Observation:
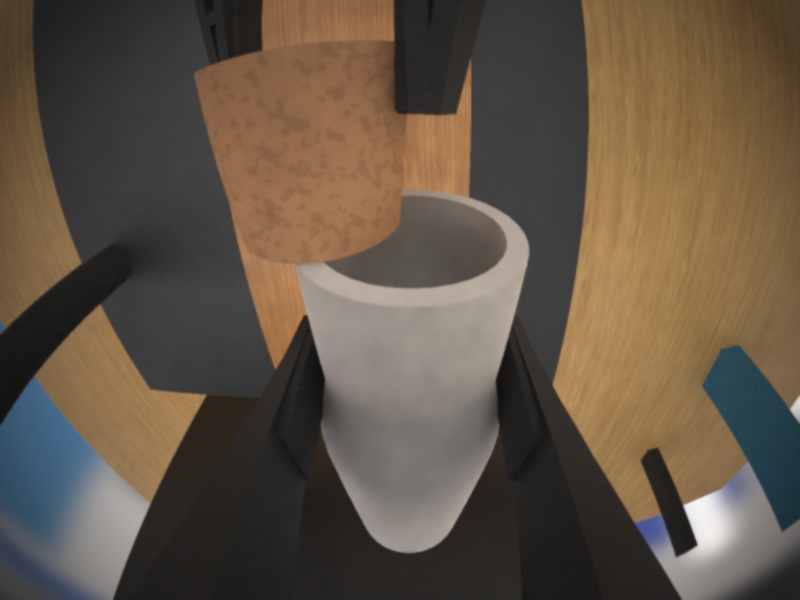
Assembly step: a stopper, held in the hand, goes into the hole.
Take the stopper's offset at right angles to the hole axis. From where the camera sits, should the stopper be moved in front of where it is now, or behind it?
in front
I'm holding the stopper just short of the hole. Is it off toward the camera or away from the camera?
It's off away from the camera.
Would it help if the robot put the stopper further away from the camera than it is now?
No
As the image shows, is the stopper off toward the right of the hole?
No
